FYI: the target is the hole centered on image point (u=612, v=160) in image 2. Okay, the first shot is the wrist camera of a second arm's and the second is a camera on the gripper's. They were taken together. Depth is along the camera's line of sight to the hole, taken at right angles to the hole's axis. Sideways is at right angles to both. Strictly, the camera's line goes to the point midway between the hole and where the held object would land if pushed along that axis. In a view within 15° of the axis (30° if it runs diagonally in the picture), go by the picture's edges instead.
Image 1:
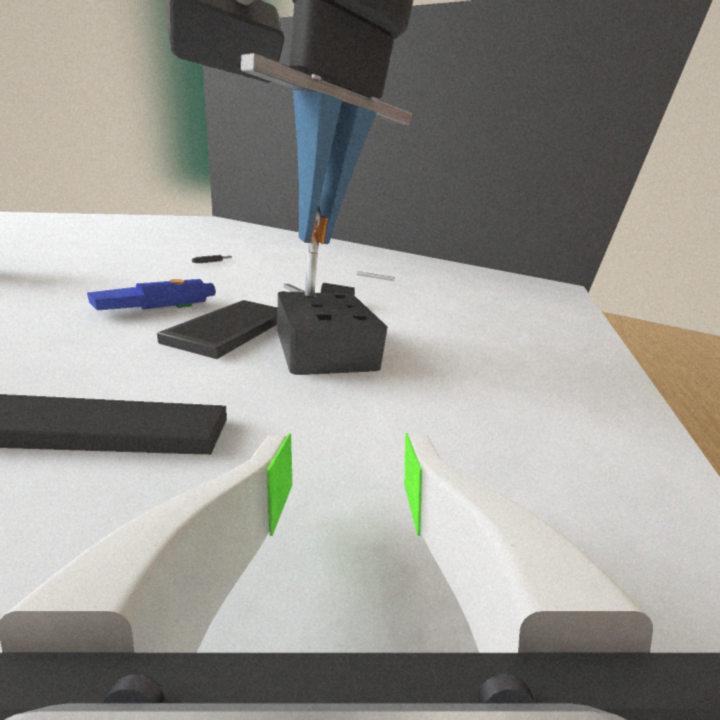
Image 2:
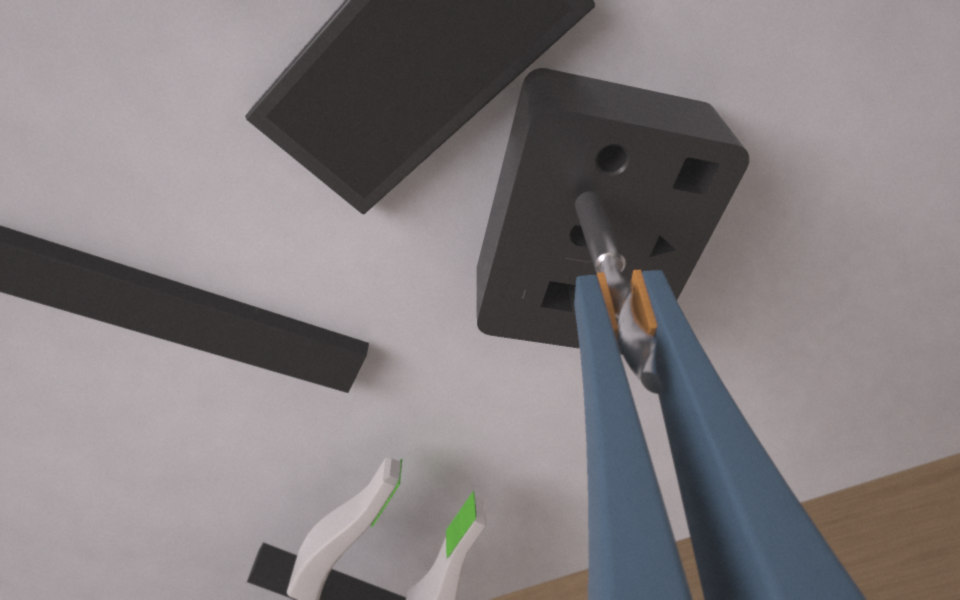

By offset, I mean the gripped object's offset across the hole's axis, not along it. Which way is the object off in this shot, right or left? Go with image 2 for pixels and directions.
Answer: It's off to the left.
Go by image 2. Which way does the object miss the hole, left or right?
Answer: left
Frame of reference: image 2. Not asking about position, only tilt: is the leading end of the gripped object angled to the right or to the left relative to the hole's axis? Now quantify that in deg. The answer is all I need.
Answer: 2° left
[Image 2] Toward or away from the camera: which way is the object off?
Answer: Away from the camera
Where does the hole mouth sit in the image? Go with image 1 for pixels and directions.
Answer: (310,295)
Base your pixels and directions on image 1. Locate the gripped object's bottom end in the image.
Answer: (309,295)
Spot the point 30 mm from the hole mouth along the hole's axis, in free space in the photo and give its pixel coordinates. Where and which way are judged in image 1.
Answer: (313,253)
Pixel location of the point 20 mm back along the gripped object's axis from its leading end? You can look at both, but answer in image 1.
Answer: (311,266)
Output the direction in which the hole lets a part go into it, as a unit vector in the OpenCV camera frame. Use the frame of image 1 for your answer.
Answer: [-0.12, 0.89, 0.43]
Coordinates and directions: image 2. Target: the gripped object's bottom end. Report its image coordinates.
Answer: (587,202)
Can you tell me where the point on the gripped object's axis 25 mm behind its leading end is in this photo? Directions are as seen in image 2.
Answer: (606,255)
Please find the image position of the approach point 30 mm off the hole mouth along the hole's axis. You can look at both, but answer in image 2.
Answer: (636,223)
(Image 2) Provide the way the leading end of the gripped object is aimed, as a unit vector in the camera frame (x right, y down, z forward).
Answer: [-0.04, -0.62, 0.78]
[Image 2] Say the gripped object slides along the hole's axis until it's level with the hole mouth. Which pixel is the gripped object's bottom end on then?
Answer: (586,195)
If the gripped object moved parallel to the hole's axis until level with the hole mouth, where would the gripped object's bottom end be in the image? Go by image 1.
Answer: (309,300)
